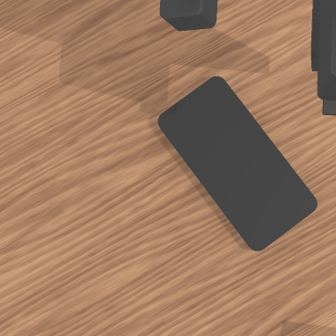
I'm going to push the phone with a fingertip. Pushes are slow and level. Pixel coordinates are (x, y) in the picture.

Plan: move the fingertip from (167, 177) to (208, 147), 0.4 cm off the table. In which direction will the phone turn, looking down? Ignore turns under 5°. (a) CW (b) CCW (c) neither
a
